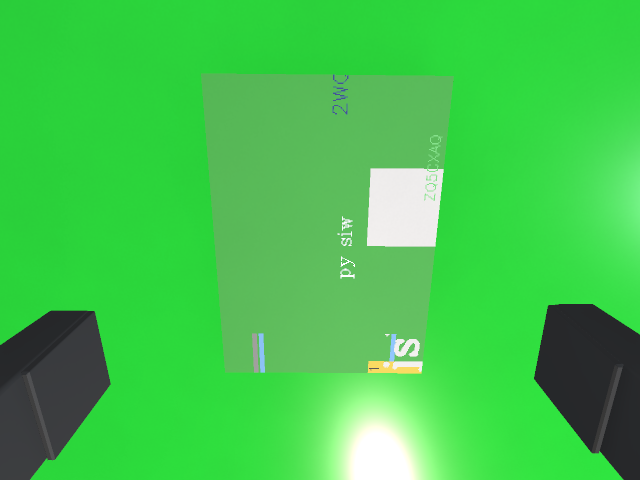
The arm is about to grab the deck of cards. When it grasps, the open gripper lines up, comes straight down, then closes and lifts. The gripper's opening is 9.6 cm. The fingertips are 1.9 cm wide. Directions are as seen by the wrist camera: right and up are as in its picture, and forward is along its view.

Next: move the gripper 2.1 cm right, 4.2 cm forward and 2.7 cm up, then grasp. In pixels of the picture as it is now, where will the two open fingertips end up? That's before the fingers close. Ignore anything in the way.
(238, 230) and (534, 226)

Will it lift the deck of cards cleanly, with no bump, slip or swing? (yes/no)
no

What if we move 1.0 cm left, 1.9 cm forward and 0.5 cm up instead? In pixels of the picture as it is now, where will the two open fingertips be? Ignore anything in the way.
(102, 309) and (462, 304)

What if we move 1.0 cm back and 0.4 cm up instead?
(77, 340) and (566, 333)
